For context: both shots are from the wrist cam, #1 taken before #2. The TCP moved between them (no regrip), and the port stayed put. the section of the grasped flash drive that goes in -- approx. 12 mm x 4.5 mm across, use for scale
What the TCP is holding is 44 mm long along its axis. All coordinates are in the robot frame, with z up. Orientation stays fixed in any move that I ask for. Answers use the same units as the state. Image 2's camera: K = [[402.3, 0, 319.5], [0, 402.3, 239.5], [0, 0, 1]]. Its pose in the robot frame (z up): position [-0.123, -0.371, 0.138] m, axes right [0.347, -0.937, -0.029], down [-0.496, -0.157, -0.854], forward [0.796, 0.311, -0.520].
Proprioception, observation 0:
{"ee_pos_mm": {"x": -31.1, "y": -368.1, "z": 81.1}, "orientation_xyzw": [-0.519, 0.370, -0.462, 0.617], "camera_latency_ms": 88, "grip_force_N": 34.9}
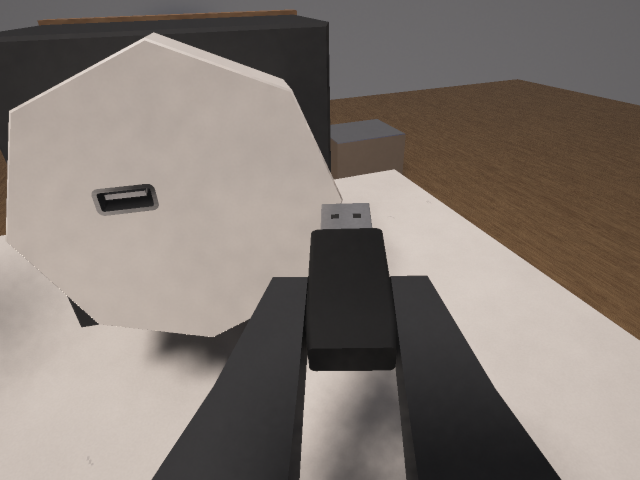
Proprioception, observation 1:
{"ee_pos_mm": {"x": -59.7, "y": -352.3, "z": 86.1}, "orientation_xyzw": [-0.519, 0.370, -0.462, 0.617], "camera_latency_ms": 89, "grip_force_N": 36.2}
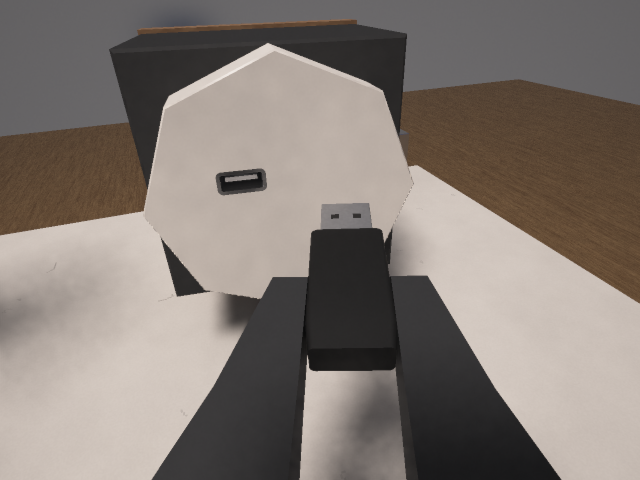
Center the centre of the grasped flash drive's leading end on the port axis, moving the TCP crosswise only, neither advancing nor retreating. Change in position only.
{"x": -13.4, "y": 20.8, "z": -0.3}
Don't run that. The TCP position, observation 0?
{"x": -31.1, "y": -368.1, "z": 81.1}
